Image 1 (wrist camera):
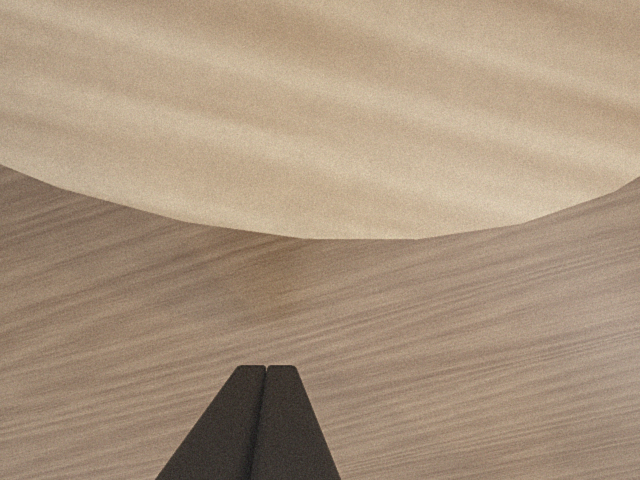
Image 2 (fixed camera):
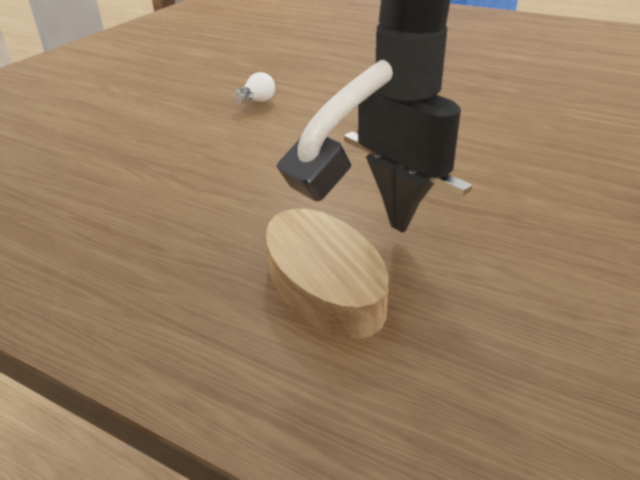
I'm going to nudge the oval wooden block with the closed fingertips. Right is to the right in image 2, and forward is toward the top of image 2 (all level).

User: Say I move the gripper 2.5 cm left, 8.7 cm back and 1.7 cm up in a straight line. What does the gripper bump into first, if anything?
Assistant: The oval wooden block
